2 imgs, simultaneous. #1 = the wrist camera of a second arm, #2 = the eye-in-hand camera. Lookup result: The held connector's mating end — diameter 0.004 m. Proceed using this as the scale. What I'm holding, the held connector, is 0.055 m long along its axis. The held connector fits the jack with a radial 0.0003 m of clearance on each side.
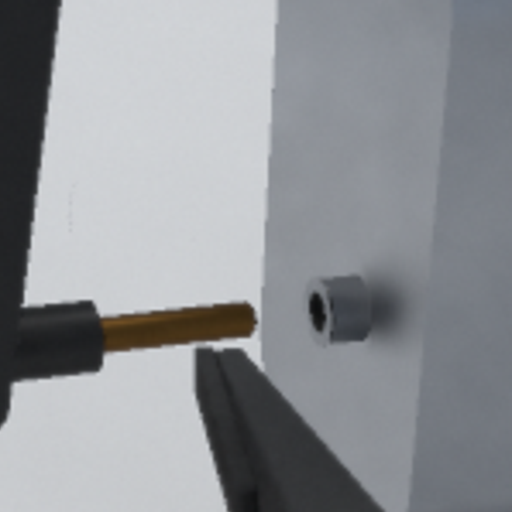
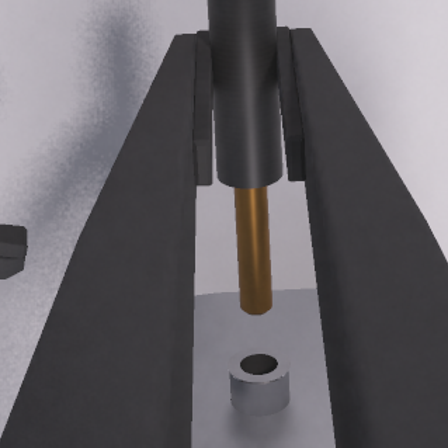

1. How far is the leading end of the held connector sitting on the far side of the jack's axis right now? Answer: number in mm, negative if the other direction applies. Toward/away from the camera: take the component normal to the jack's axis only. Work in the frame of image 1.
0
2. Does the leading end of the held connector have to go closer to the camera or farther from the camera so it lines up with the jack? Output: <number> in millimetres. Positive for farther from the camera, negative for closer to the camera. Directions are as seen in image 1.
0
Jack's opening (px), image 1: x=317, y=312
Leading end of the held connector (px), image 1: x=252, y=318
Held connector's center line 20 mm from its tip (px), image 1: x=75, y=338
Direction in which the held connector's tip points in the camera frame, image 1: [0.97, -0.09, 0.23]
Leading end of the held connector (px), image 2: x=256, y=309
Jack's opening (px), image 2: x=258, y=364
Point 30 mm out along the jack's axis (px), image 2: x=249, y=140
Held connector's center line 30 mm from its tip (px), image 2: x=245, y=79
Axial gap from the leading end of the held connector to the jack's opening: 8 mm
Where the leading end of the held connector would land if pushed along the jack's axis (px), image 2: x=258, y=365
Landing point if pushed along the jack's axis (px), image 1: x=318, y=311
